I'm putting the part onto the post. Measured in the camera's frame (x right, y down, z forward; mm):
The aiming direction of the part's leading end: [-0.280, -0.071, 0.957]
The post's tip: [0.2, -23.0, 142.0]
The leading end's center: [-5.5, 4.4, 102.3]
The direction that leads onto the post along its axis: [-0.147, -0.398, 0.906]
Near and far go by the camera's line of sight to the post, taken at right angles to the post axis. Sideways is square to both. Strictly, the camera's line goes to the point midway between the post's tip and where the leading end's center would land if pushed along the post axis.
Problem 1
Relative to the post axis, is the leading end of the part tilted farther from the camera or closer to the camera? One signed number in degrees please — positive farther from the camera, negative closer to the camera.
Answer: 15
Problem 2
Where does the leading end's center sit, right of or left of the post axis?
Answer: left
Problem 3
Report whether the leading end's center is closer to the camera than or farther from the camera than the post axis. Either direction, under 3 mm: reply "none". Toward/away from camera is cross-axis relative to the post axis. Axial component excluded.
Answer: farther
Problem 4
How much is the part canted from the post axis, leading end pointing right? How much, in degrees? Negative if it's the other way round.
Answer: -14
